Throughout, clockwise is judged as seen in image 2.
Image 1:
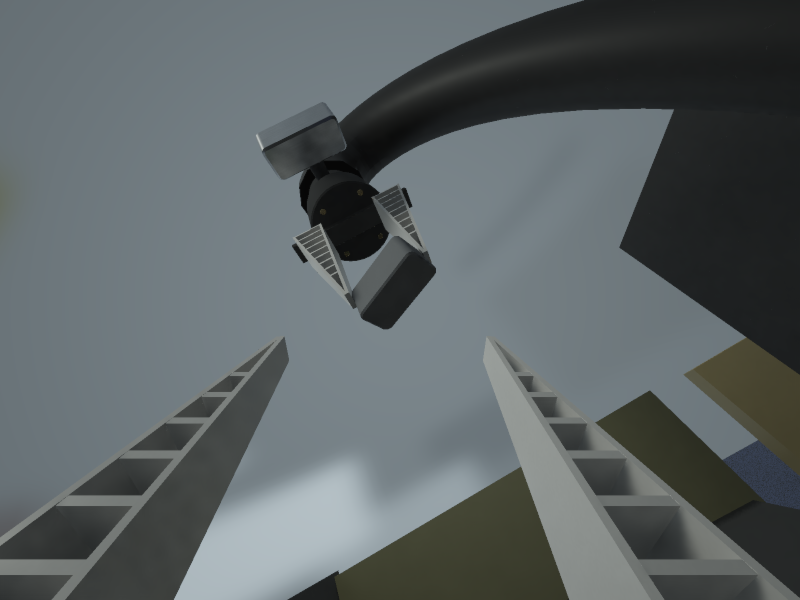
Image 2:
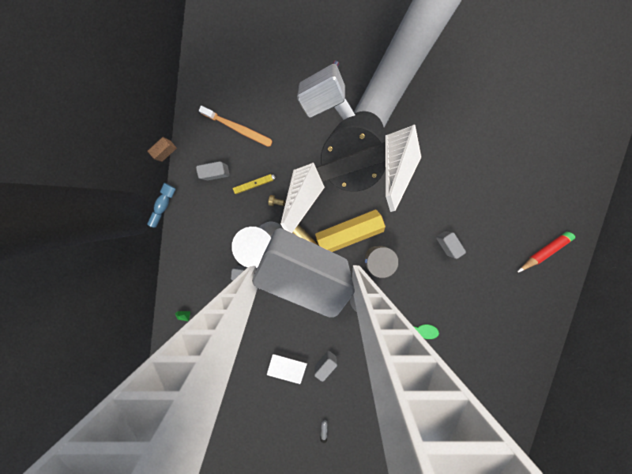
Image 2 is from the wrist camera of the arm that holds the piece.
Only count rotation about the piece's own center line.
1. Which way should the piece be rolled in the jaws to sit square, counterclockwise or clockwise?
counterclockwise

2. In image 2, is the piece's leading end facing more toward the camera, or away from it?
away
